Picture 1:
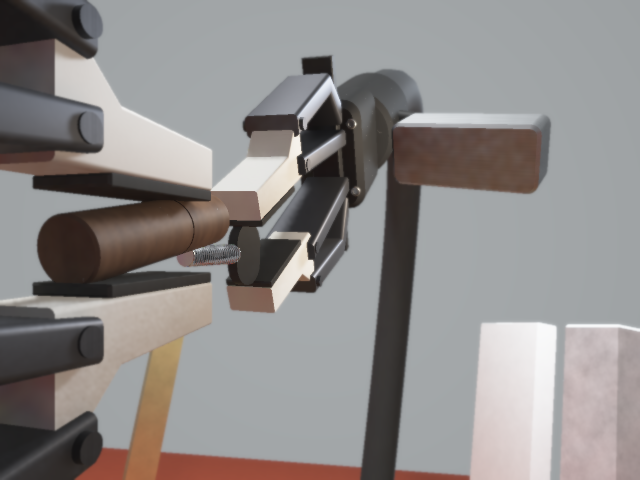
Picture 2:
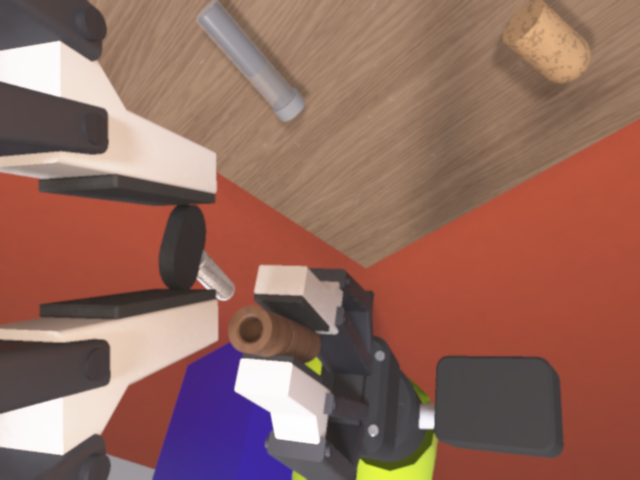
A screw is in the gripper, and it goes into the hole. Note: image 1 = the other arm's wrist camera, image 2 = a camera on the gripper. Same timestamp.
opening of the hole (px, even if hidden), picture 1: (206, 219)
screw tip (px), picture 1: (184, 255)
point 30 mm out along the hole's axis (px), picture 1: (254, 207)
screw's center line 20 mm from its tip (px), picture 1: (227, 254)
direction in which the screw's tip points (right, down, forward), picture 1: [-0.39, 0.00, -0.92]
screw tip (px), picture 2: (224, 290)
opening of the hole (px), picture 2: (249, 328)
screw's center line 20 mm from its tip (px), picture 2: (198, 262)
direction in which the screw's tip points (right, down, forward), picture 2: [0.15, 0.43, 0.89]
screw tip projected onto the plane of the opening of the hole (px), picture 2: (227, 291)
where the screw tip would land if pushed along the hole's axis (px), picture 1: (181, 257)

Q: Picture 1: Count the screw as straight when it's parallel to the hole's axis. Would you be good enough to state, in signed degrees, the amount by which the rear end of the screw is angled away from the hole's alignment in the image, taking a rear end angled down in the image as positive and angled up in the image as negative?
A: +11°

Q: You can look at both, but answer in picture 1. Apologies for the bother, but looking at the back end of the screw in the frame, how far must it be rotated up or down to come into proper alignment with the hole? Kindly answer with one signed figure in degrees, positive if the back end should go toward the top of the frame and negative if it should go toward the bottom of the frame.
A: +11°

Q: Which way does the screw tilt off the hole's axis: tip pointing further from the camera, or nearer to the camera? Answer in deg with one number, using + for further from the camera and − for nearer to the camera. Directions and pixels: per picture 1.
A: +4

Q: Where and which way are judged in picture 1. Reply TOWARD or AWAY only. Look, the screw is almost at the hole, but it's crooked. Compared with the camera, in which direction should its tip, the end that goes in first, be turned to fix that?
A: TOWARD

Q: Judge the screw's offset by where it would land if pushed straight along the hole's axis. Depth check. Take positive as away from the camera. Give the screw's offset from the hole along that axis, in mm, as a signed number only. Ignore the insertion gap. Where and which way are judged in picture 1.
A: +10

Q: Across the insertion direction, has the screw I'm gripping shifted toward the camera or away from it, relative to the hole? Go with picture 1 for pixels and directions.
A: It has shifted away from the camera.
